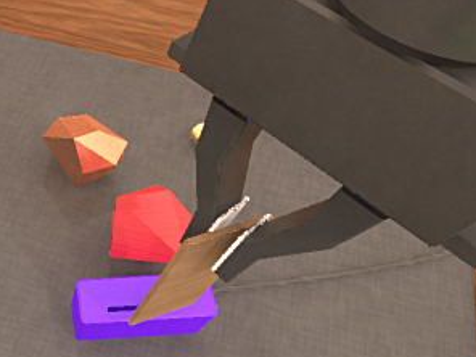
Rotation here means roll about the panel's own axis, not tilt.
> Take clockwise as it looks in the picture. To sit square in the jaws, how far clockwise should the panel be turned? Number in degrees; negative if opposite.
-19
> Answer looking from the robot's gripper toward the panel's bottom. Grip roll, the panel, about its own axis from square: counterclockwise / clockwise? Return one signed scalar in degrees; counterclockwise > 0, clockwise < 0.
-19
